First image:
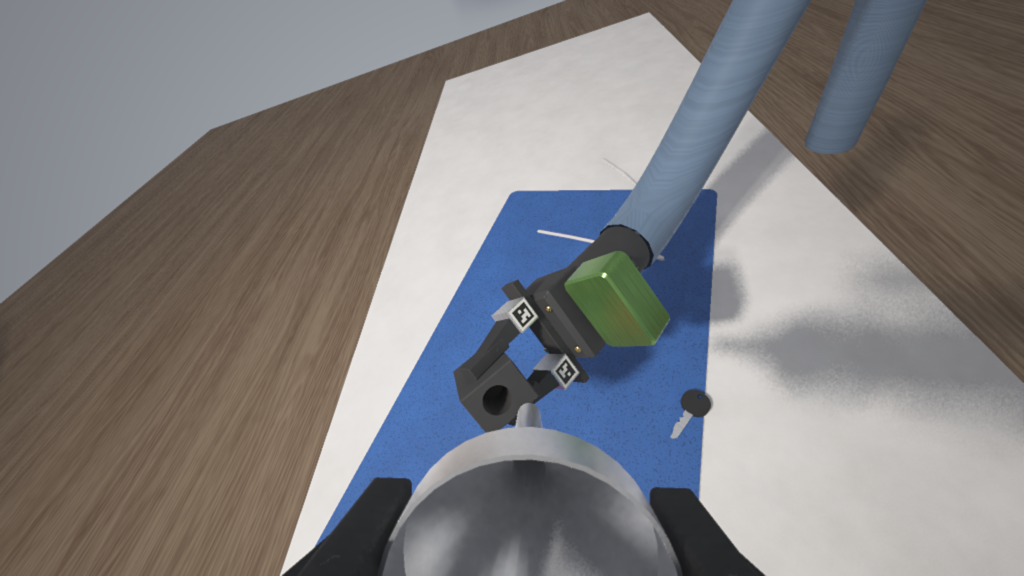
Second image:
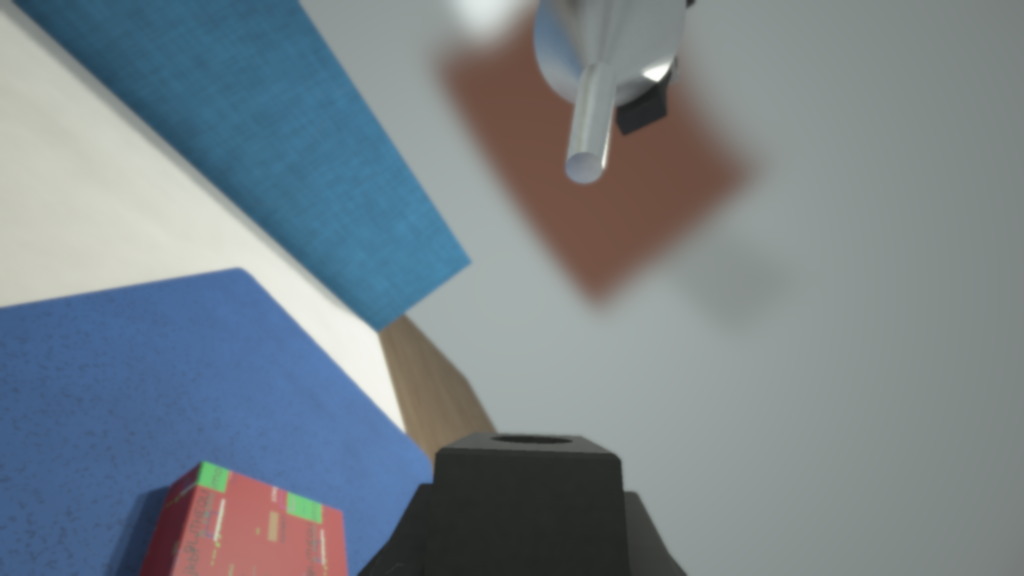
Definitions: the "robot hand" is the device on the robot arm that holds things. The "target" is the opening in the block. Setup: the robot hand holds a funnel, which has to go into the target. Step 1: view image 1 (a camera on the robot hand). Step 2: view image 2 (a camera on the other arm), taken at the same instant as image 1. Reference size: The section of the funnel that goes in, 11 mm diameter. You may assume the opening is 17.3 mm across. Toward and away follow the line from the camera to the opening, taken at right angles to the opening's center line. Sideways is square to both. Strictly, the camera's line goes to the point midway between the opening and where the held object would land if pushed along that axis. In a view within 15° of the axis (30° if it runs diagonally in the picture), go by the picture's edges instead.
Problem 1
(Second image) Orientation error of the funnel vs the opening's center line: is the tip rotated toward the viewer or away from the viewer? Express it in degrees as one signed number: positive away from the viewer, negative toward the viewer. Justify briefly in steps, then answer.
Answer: If it were straight, the funnel would be seen about 128° from end-on
It's seen about 142° from end-on
Its back end leans 142 - 128 = 14° away from the viewer, so its tip points toward the viewer
Final answer: -14
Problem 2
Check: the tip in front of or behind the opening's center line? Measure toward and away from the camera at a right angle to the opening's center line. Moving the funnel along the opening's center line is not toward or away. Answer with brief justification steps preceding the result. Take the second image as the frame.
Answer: The second image: tip at (584, 168), opening at (531, 439)
The first image: tip at (529, 414), opening at (497, 400)
Let g be the gap along the axis, d the offset away from the second image's camera, and s the offset to the right in the second image
s ≈ 12.8 mm
In the second image it looks 58.8 mm out along the axis: 1.0 g + 0.08 d - 0.01 s = 58.8
In the first image it looks 8.2 mm across the axis (right is positive): -1.0 d - 0.08 s = 8.2
Solving: g = 59.7 mm, d = -9.2 mm
Final answer: In front
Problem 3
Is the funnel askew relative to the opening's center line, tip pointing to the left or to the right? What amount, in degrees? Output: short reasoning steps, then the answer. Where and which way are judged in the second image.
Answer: Tip at (584, 168)
50 mm back along its center line: (600, 64)
If it were straight, that would be at (576, 23)
The difference has a component of 27.2 px to the right
At about 3.44 px/mm, that's 27.2 / 3.44 = 7.9 mm
Its back end leans asin(7.9 / 50) = 9° that way, so its tip points to the left
Final answer: 9 deg left
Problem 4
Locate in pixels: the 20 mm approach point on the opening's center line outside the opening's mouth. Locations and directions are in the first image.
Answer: (504, 414)
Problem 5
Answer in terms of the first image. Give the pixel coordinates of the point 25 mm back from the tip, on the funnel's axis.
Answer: (529, 445)
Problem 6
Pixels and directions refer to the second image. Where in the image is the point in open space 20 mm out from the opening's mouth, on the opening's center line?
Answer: (531, 343)
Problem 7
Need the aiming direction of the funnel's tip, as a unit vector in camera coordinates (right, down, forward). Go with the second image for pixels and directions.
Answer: [-0.21, 0.83, -0.51]
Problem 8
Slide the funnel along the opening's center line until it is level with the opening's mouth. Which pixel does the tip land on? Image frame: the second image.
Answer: (598, 446)
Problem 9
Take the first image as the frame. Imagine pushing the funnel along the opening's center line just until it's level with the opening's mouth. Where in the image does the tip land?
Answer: (499, 372)
